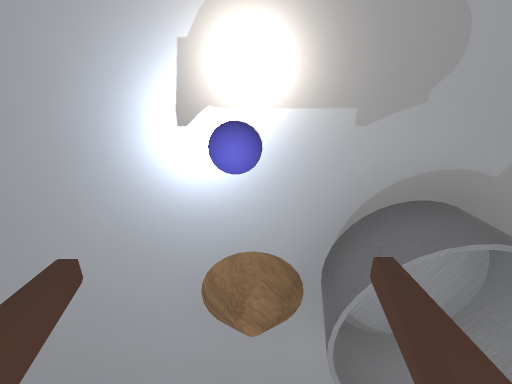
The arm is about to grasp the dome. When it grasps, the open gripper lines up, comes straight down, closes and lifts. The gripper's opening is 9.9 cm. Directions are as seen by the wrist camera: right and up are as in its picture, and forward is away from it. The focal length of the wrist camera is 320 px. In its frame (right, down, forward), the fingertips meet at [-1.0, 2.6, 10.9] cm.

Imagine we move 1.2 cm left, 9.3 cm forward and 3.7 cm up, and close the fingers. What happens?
A finger catches its edge, and pushes it aside.
